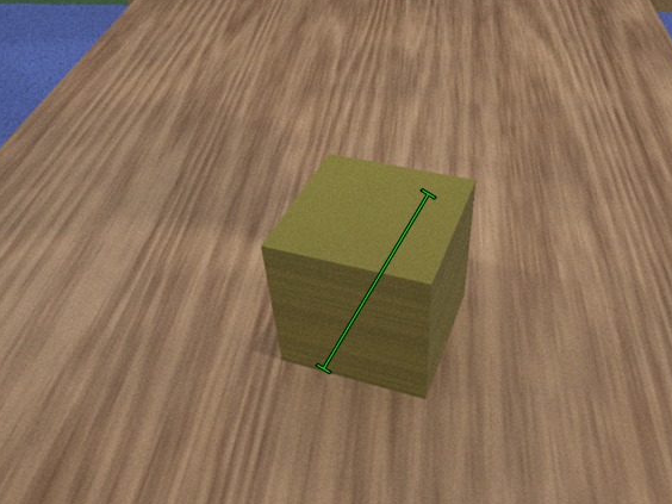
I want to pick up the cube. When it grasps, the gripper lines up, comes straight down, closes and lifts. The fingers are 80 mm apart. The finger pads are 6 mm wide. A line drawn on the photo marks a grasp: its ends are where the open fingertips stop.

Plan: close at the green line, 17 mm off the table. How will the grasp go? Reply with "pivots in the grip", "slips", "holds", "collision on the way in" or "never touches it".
holds
